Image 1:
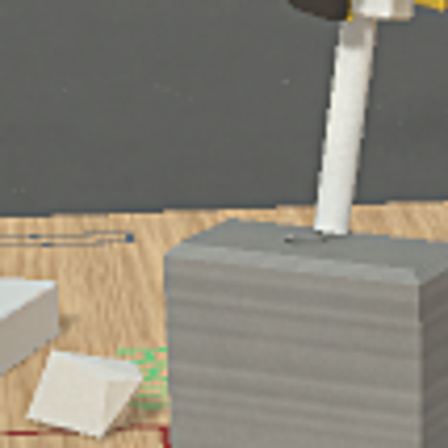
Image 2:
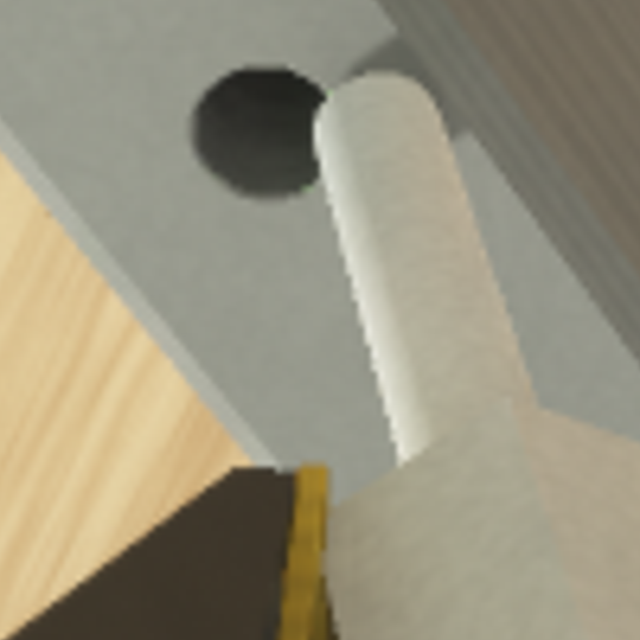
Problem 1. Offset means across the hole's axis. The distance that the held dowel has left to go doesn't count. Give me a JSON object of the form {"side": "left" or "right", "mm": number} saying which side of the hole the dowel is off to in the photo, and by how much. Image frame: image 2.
{"side": "right", "mm": 4.9}
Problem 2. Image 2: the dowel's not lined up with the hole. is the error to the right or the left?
to the right
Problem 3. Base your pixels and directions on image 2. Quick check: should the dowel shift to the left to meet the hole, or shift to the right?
It should shift to the left.
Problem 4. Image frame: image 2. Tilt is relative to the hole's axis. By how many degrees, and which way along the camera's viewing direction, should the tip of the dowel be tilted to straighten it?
3° toward the camera
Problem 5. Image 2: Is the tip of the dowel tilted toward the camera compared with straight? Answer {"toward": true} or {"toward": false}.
{"toward": false}
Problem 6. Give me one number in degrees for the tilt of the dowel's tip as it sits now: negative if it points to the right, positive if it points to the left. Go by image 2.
+11°
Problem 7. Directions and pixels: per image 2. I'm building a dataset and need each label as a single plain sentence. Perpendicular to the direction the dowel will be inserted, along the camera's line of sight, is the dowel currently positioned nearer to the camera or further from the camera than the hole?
It is positioned nearer to the camera.
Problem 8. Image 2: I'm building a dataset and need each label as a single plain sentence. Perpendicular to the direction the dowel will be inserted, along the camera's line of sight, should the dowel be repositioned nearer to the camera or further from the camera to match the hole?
It should be repositioned further from the camera.
